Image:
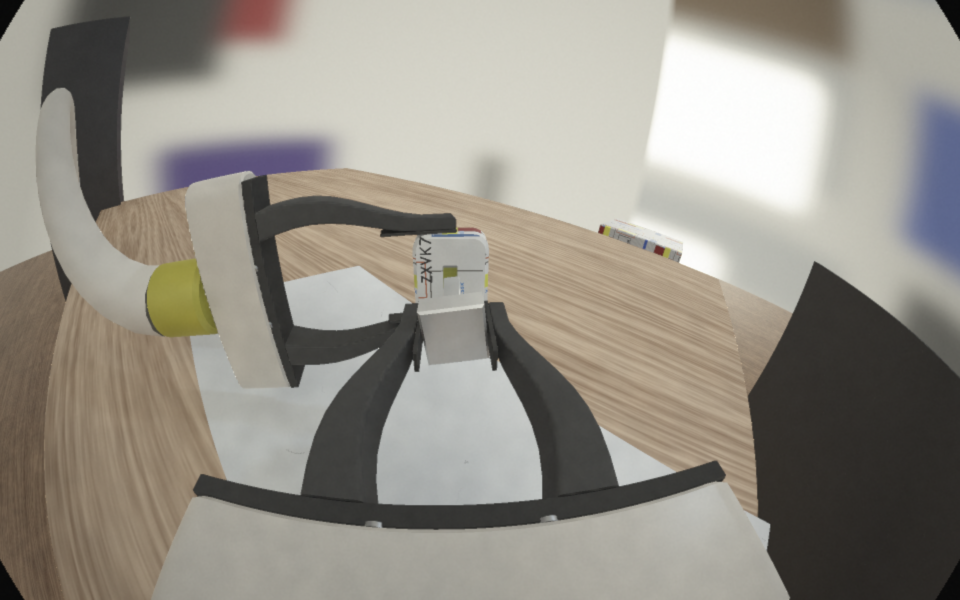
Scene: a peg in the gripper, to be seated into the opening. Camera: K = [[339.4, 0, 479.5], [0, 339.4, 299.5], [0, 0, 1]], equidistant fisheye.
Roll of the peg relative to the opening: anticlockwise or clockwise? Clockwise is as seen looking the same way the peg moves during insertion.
anticlockwise

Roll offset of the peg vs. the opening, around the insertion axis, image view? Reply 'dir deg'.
ccw 6.8

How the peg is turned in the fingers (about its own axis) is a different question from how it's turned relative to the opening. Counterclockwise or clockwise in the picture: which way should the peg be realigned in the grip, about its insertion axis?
clockwise

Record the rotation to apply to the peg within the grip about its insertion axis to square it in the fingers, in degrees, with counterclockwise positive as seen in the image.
-6.8°

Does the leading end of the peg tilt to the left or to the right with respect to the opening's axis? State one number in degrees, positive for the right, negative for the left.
-0.4
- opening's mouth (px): (450, 281)
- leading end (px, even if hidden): (453, 293)
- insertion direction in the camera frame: [-0.07, -0.45, 0.89]
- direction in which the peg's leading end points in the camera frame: [-0.08, -0.45, 0.89]
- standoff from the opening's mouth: 14.6 mm
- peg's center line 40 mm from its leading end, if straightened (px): (454, 336)
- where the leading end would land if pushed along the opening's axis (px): (453, 281)
